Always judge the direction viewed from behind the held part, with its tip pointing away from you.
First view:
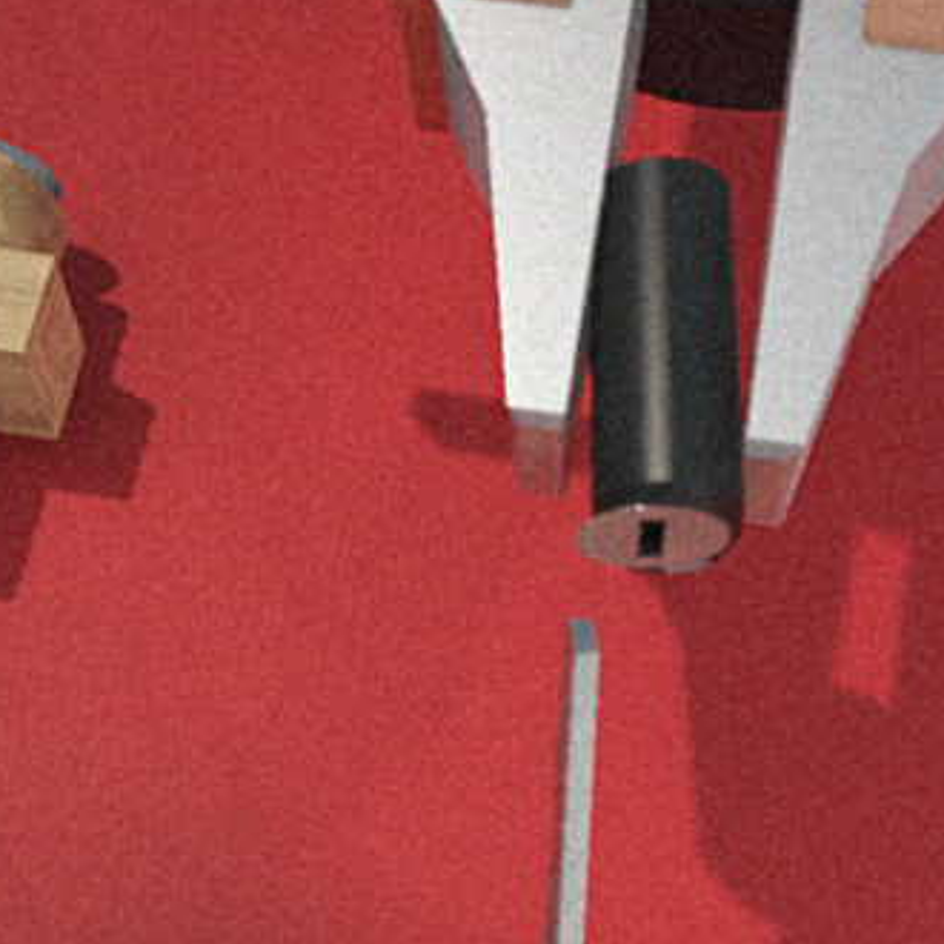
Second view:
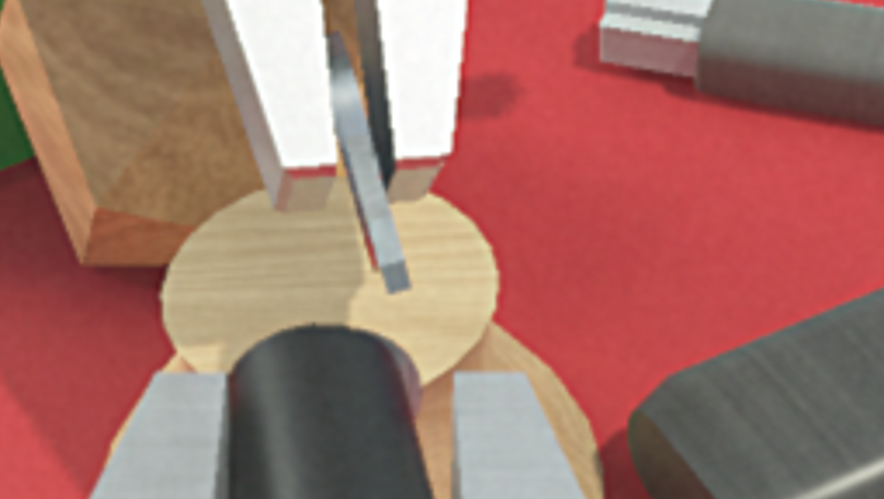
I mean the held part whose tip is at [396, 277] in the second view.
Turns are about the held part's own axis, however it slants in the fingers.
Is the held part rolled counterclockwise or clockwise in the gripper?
clockwise
